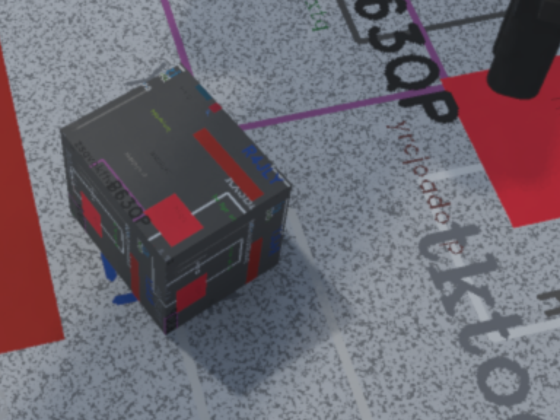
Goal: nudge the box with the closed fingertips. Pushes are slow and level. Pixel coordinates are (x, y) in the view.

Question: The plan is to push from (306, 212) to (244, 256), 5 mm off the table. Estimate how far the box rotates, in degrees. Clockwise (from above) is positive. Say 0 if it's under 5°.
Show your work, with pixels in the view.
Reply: In the view, it goes mostly left.
The center of mass is at (173, 199). Projected to the push's height, it's at (172, 231).
The push's line passes below the center of mass.
Pushing left, below the center of mass, turns it clockwise.
Answer: 30
